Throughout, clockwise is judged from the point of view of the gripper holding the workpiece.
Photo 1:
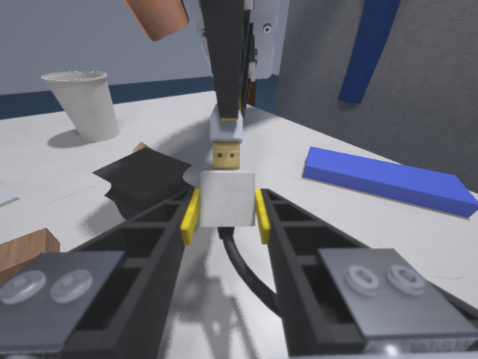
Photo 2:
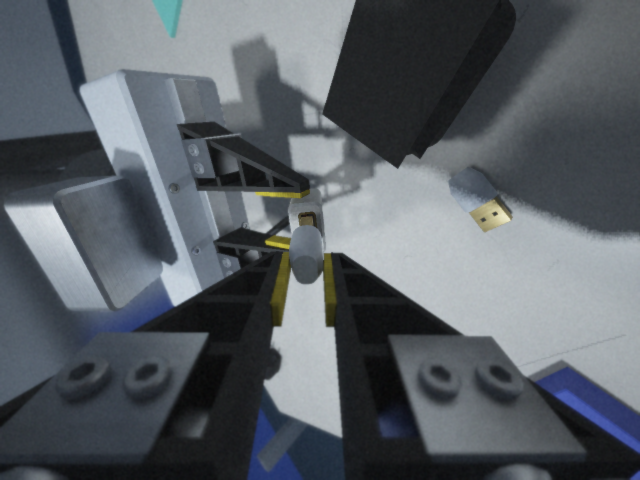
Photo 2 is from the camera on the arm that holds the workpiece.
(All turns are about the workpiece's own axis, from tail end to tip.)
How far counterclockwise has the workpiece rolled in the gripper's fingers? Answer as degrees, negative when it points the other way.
+7.2
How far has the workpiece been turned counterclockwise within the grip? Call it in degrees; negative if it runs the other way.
+7.2
